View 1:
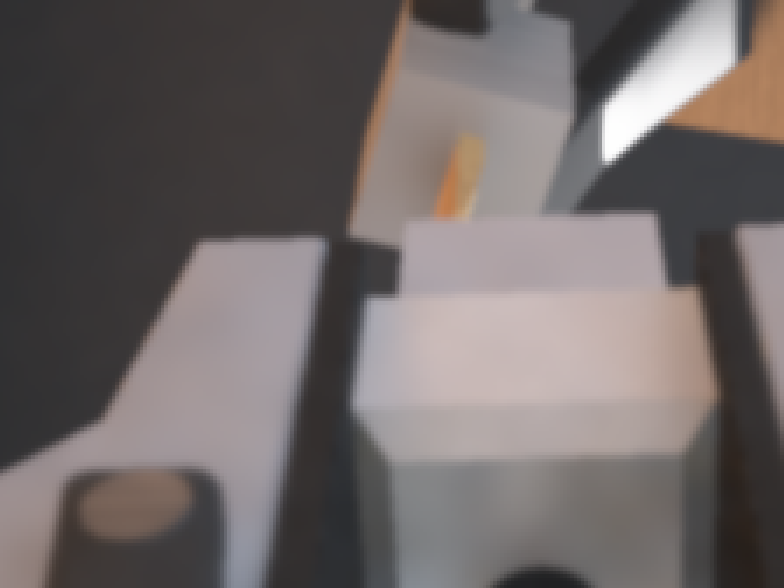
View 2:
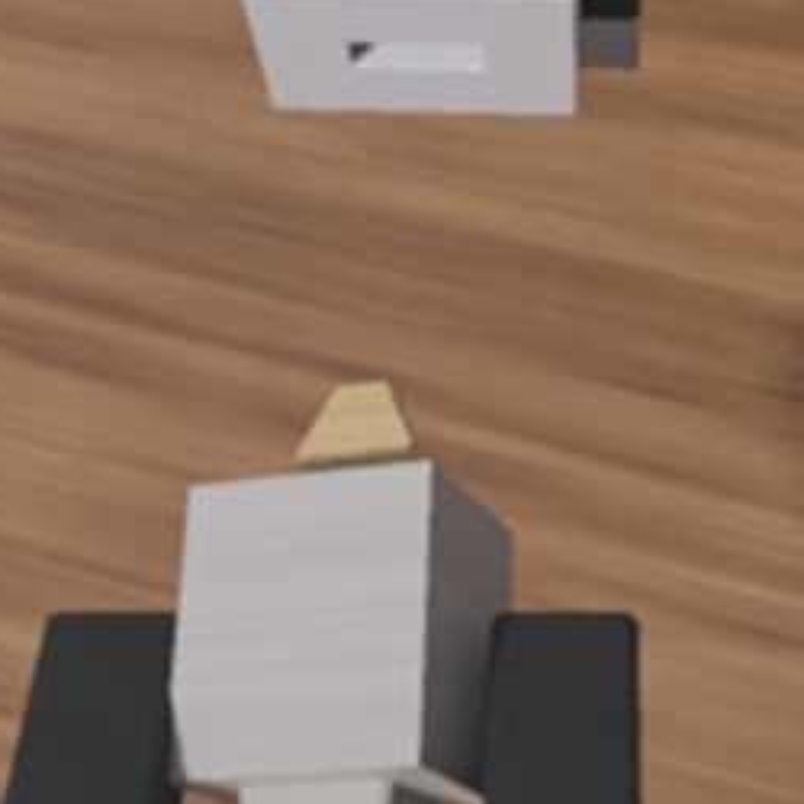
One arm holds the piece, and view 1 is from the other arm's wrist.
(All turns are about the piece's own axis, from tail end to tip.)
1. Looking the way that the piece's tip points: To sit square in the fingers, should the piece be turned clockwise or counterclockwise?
Clockwise
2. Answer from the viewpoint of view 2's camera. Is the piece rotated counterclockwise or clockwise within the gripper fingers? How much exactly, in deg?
Counterclockwise, 18 degrees
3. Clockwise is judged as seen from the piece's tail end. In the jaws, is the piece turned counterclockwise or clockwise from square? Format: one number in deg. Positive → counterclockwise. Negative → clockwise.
18
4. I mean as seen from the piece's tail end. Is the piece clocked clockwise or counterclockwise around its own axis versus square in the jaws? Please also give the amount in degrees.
Counterclockwise, 18 degrees
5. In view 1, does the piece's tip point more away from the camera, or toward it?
Toward
